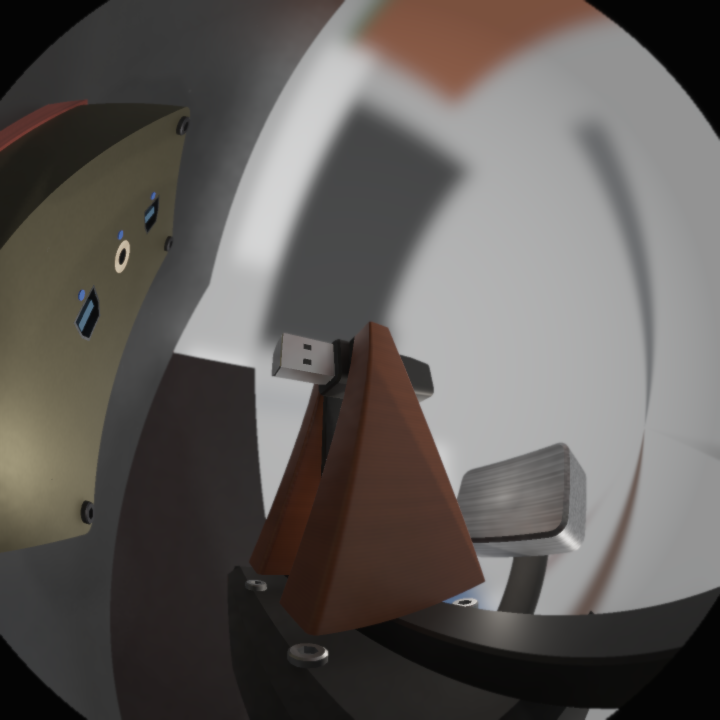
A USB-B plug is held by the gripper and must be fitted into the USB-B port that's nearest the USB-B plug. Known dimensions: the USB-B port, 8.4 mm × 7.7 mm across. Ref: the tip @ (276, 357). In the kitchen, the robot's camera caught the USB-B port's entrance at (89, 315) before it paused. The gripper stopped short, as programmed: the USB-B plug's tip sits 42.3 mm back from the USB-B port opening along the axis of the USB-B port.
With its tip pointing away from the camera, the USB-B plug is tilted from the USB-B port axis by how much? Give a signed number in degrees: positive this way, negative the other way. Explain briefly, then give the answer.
If it were straight, the USB-B plug would be seen about 101° from end-on
It's seen about 102° from end-on
Its tail end leans 102 - 101 = 1° further from the camera, so its tip points nearer to the camera
So: -1
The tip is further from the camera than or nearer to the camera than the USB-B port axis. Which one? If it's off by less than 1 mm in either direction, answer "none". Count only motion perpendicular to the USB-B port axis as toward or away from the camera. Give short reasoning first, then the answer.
Tip at (276, 357), USB-B port at (89, 315)
Gap along the axis ≈ 42.3 mm
Pushed straight in, it lands at (91, 320)
Its miss has a component of 2.8 px further from the camera
Scale that way ≈ 2.05 px/mm
Offset = 2.8 / 2.05 = 1.4 mm
So: further
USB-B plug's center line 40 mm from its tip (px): (418, 384)
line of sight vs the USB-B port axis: 61°
